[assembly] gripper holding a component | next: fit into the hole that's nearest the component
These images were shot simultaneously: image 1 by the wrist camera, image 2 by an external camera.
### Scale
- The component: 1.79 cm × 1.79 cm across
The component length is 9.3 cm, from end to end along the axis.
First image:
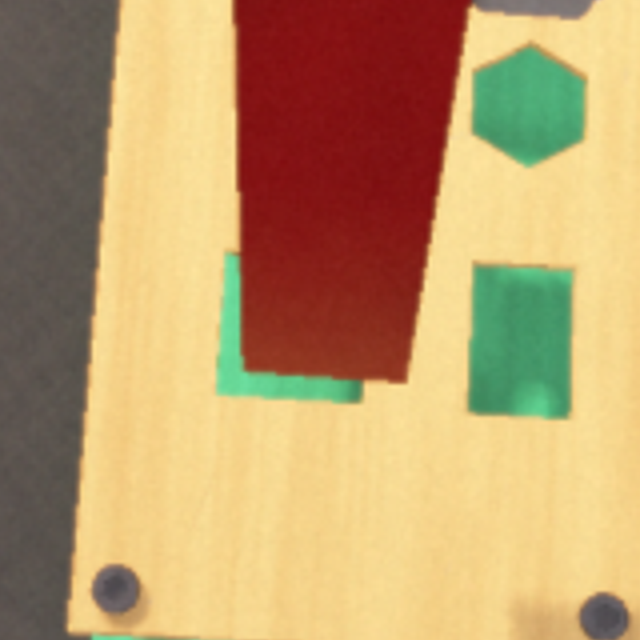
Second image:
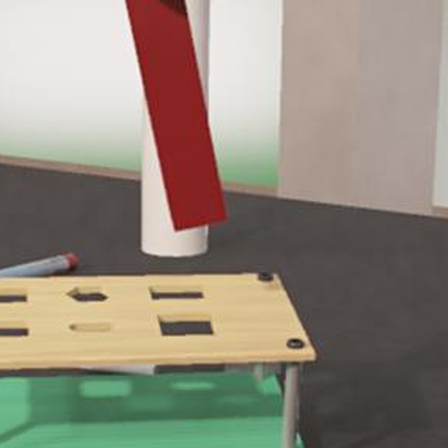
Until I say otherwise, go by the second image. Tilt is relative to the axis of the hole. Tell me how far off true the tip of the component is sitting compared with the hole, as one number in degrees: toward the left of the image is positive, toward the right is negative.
-12°
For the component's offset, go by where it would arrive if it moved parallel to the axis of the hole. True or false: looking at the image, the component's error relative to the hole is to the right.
True
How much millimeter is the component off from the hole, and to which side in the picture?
3 mm to the right
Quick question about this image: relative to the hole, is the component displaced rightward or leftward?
It's displaced rightward.
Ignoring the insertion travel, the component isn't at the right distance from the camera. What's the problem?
It's too far from the camera.
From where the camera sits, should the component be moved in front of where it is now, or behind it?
in front
